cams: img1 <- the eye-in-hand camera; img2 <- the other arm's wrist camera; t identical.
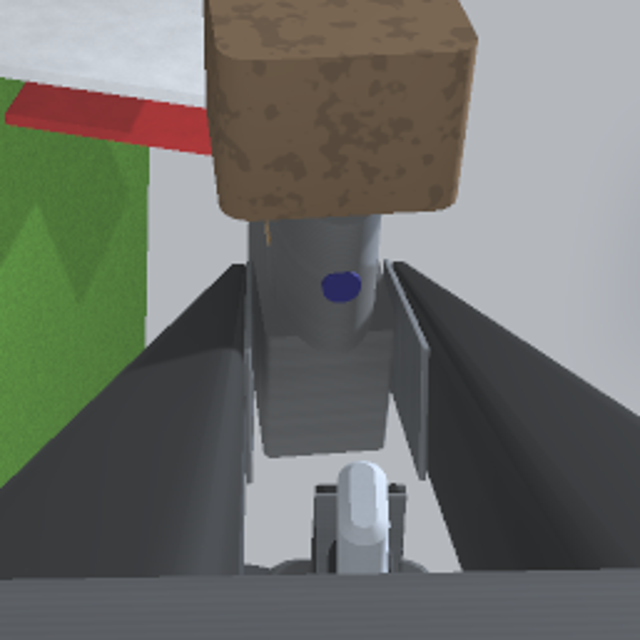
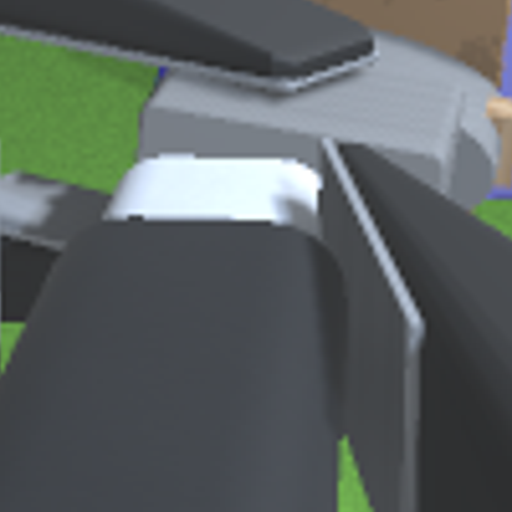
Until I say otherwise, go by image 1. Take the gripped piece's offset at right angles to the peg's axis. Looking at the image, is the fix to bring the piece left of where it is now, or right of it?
The fix is to bring it right.
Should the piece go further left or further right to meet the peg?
right
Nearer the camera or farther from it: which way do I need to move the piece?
Nearer the camera.
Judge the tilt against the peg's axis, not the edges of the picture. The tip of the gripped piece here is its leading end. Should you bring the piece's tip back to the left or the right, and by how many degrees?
The right, 2.7°
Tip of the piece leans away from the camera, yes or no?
No
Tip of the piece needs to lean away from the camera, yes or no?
Yes
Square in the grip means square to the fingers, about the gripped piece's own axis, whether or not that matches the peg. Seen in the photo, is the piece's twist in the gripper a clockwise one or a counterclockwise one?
It's a counterclockwise twist.
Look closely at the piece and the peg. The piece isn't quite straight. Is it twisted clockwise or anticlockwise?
anticlockwise
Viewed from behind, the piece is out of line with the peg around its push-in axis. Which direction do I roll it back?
Clockwise
